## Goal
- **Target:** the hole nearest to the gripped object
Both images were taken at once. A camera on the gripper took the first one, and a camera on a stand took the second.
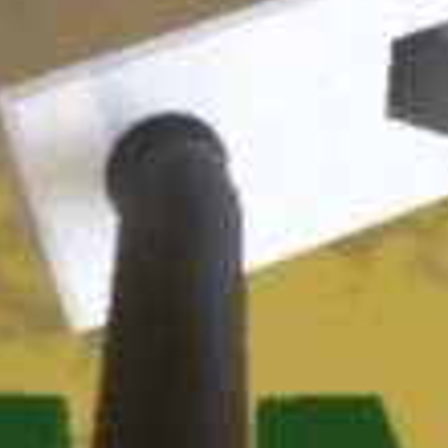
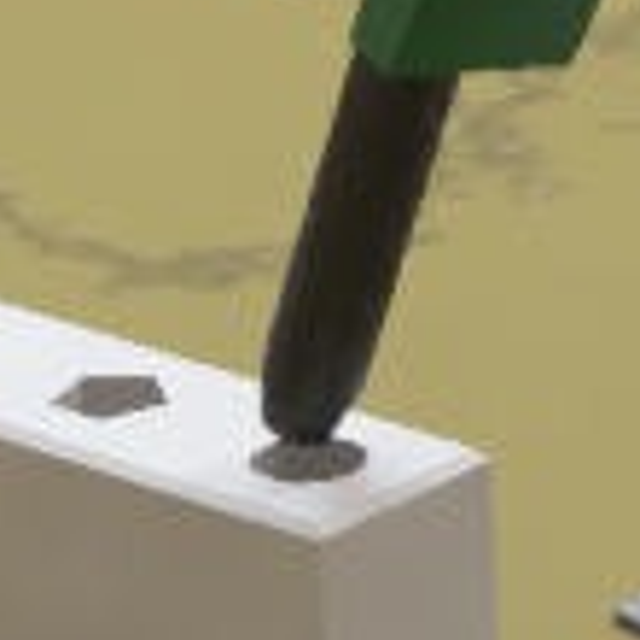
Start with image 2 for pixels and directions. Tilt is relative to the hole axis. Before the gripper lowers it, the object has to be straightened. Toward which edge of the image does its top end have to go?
Left
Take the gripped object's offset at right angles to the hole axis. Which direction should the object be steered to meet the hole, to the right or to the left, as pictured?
It should be steered to the right.
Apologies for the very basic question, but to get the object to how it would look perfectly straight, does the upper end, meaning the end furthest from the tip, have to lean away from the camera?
Yes
